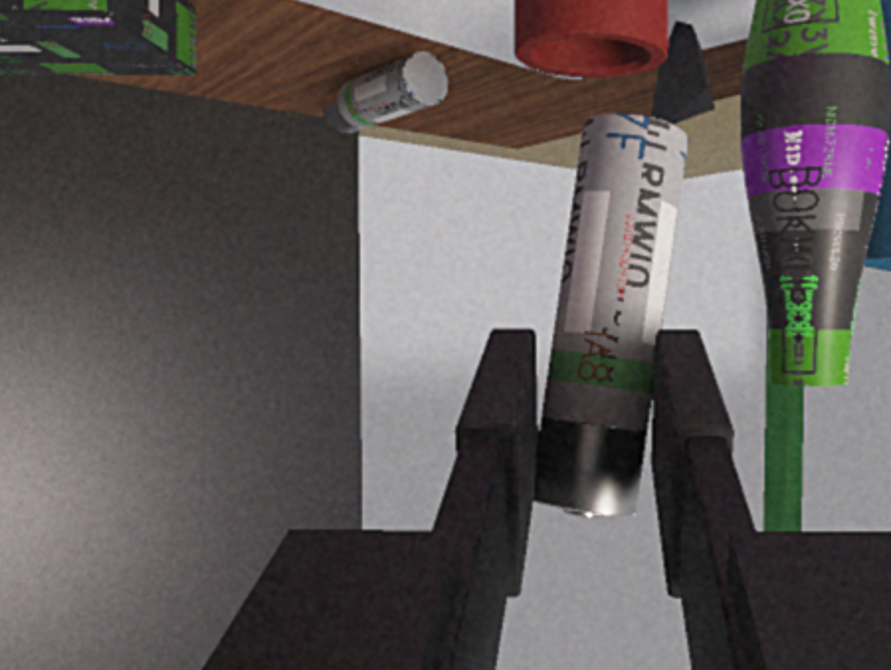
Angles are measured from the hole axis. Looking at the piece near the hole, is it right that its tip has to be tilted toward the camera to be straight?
Yes
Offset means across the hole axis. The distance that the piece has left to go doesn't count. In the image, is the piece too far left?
No
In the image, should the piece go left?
Yes
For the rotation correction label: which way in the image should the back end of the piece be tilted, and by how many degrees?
Right, 8°
